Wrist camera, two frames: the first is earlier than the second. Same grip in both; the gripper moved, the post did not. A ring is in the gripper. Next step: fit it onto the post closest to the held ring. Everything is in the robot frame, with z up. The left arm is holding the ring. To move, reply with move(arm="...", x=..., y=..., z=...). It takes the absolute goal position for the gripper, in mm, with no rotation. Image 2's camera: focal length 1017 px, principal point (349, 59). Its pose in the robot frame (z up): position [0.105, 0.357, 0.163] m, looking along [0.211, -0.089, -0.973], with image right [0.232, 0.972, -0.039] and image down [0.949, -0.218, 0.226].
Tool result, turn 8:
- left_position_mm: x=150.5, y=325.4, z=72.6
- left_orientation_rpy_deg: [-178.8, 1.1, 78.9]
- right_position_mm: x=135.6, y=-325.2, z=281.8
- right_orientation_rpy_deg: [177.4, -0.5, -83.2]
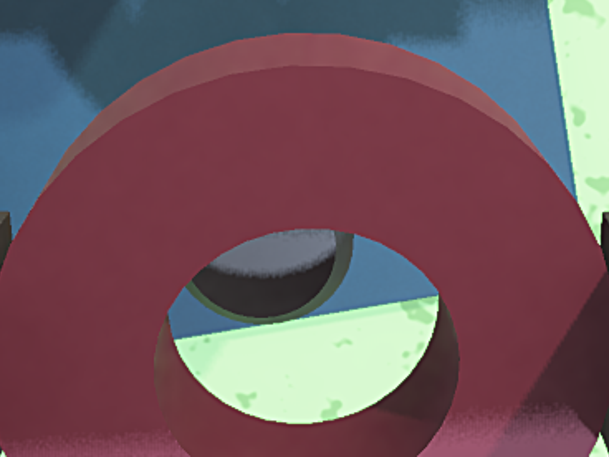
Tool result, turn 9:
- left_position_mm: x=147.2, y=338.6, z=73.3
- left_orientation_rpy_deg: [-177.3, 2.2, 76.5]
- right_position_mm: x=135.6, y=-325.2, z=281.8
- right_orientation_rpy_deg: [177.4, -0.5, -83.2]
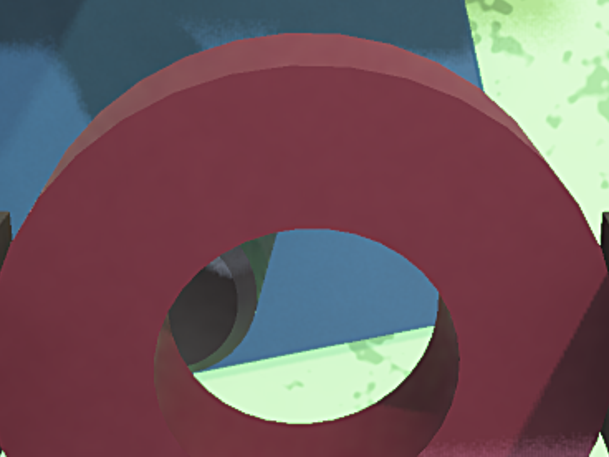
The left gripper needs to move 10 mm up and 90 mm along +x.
move(arm="left", x=237.2, y=338.6, z=83.3)

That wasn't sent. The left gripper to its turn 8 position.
move(arm="left", x=150.5, y=325.4, z=72.6)
